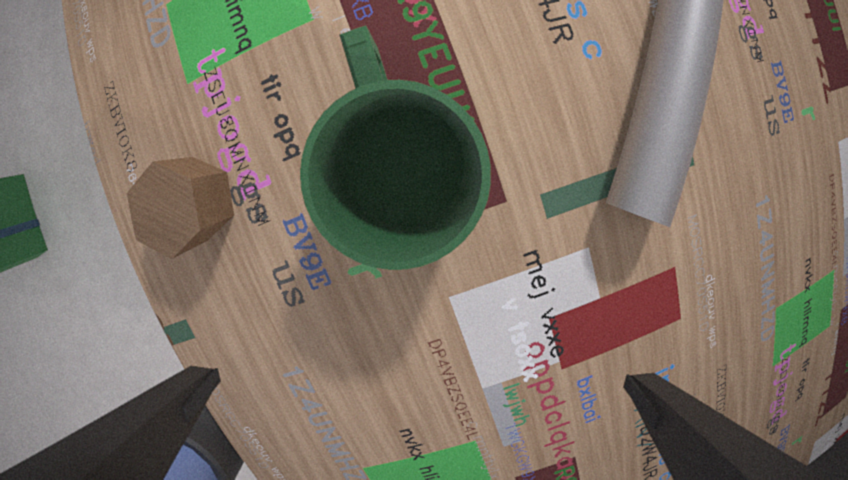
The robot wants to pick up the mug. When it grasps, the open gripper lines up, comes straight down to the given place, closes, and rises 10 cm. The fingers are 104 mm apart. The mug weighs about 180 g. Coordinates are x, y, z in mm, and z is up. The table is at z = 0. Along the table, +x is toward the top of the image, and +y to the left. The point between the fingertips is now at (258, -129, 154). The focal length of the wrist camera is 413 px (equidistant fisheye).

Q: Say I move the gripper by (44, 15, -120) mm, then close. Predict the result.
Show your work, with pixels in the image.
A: Open fingertips: (291, 169) and (499, 170)
Their height above the table: 35 mm
Way in: clear.
The fingers overlap it by 43 mm from their tips.
Width at the pads: 74 mm
Once gripped, the pads press on it head-on.
Weight: about 180 g
Center of mass: (397, 157), 5 mm horizontally from the middle of where it's gripped
The pads can hold that.
Answer: It's held firmly, and lifts cleanly.
